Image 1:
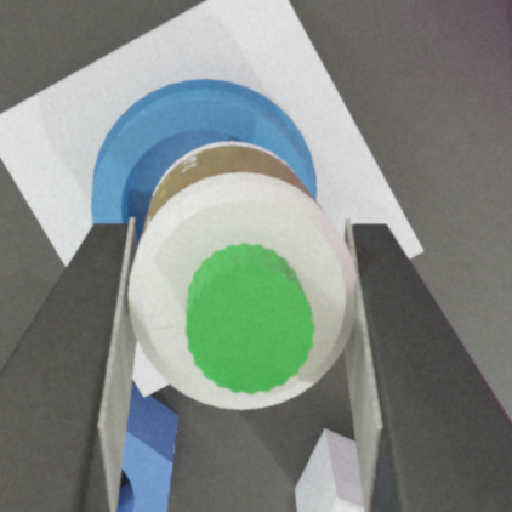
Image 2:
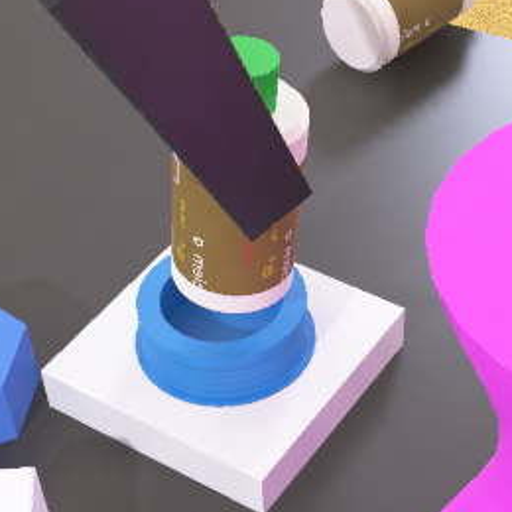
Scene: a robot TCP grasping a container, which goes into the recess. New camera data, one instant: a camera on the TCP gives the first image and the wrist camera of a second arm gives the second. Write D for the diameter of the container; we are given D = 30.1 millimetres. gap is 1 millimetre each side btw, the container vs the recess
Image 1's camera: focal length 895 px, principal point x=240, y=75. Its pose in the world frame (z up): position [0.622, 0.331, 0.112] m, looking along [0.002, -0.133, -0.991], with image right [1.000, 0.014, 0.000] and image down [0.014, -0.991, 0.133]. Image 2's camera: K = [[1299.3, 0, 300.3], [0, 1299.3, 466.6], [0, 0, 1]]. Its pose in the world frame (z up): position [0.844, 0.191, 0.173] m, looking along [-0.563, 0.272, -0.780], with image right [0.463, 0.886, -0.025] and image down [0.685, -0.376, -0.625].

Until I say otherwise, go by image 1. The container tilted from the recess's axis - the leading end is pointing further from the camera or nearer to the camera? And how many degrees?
Further, 5.7 deg

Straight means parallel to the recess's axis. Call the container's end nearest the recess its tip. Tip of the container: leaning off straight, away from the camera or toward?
Away

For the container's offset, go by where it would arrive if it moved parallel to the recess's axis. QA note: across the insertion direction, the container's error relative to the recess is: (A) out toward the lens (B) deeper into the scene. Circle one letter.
A
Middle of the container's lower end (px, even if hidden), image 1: x=229, y=221
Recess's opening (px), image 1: x=201, y=209
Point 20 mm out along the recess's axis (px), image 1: x=197, y=241
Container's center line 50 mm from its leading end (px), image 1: x=244, y=298
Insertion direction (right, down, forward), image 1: [0.00, -0.13, 0.99]
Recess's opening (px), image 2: x=221, y=297
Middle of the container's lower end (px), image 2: x=232, y=276
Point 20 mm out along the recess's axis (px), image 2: x=215, y=238
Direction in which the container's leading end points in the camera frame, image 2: [-0.08, 0.62, 0.78]
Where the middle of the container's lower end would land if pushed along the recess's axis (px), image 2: x=235, y=309
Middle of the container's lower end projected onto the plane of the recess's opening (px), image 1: x=230, y=203

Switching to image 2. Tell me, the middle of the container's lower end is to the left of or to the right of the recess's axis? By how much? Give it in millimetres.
Right, 3.2 mm

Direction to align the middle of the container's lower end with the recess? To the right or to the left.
Left

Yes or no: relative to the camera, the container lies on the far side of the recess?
No

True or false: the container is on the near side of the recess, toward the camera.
True
